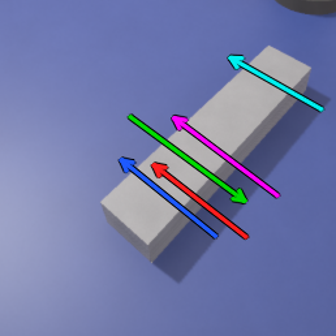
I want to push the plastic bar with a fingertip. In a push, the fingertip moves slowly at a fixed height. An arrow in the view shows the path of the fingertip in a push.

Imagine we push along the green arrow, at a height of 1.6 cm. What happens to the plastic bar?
It slides, and turns counterclockwise by about 40° (seen from above).
